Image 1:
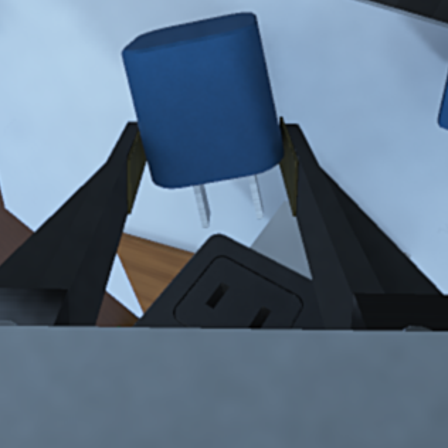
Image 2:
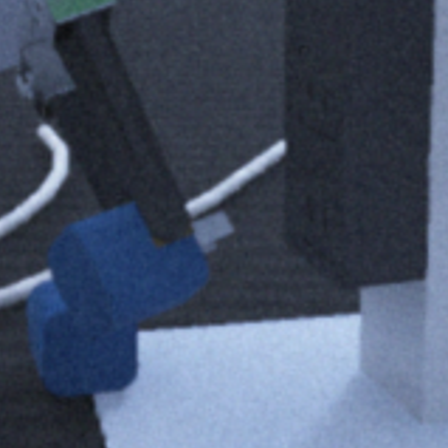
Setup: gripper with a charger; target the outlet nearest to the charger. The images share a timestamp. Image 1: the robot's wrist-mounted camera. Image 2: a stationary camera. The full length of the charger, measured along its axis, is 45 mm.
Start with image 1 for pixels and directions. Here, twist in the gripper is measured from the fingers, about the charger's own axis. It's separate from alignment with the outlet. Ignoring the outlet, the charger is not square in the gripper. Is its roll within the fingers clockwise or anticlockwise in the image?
Clockwise
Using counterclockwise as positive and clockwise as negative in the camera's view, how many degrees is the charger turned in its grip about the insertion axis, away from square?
-3°
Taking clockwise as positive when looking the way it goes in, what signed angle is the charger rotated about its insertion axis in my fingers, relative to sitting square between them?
3°
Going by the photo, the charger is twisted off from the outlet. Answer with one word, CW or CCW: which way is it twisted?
CCW
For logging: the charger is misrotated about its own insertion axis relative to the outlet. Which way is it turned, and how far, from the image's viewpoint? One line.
counterclockwise 35 degrees
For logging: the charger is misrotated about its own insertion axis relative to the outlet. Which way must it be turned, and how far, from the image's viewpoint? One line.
clockwise 35 degrees
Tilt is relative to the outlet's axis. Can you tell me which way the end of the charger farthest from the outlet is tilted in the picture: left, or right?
Left
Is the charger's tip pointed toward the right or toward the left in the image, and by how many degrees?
Toward the right, 7°
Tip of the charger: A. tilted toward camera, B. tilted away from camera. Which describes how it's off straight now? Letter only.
A
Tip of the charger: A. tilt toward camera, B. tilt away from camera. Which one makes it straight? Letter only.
B
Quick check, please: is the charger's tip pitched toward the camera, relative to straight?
Yes
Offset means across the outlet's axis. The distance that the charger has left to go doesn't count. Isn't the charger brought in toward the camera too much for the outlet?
No
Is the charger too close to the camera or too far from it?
Too far
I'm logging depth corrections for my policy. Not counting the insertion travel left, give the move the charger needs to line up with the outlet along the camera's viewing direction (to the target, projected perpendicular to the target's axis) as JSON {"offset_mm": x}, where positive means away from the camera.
{"offset_mm": -1}
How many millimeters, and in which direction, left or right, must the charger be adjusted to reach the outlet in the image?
1 mm, left
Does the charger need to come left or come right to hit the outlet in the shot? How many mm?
Left, 1 mm
